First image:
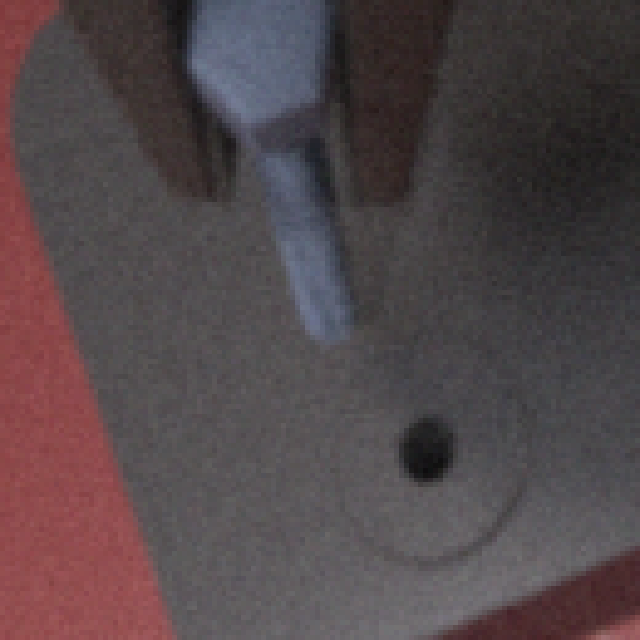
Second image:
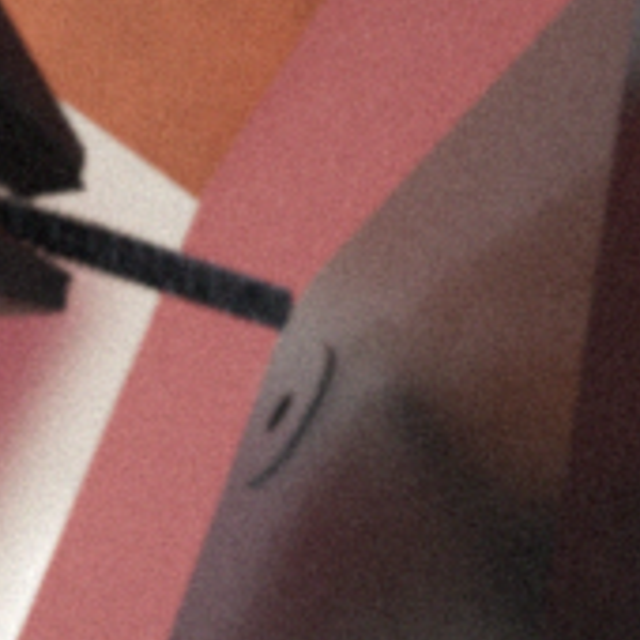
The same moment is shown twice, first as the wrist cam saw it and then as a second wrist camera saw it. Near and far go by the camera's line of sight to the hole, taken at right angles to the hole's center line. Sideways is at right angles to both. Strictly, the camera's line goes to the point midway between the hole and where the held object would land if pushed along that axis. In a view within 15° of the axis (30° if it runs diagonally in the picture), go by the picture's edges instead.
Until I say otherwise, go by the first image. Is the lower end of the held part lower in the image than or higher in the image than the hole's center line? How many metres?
0.009 m higher
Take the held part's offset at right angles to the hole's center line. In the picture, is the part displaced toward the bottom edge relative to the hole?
No
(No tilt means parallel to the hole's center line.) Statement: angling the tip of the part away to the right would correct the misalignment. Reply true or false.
true
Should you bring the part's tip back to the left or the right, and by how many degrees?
The right, 18°
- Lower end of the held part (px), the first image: [330, 312]
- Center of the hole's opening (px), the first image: [427, 450]
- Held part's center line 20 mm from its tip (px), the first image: [298, 185]
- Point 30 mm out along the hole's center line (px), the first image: [279, 311]
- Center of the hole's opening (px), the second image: [279, 412]
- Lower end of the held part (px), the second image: [285, 310]
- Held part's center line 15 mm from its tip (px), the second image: [144, 264]
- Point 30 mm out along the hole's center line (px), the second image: [32, 253]
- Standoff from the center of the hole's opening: 0.007 m
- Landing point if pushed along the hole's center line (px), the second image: [335, 346]
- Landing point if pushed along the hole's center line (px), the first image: [360, 344]
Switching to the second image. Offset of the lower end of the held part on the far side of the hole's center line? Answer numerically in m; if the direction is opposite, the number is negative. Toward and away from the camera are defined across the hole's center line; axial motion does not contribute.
-0.006
